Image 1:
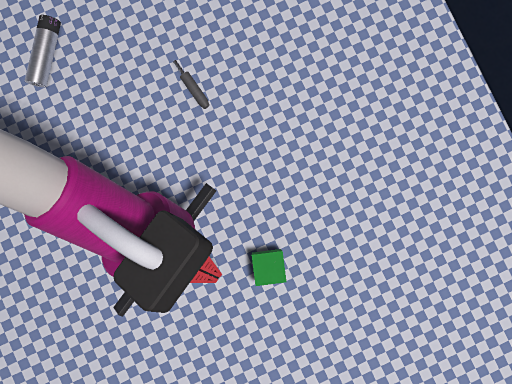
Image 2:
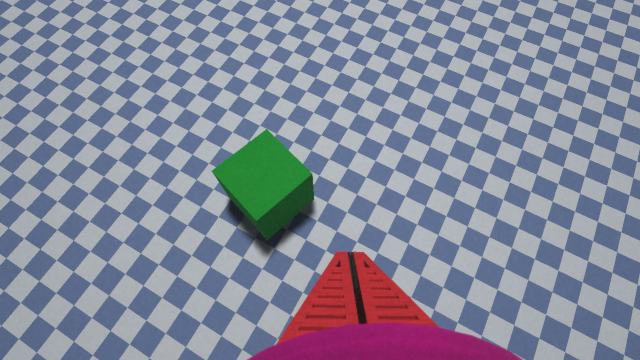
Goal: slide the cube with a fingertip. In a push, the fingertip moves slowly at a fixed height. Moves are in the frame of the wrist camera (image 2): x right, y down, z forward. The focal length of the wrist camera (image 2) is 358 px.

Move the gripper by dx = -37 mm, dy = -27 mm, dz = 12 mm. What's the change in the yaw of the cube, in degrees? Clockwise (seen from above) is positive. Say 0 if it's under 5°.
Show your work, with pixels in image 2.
The push goes from (349, 268) to (261, 197).
In image 2, it goes mostly left.
The center of mass is at (267, 186). Projected to the push's height, it's at (264, 178).
The push's line passes below the center of mass.
Pushing left, below the center of mass, turns it clockwise.
Answer: 26
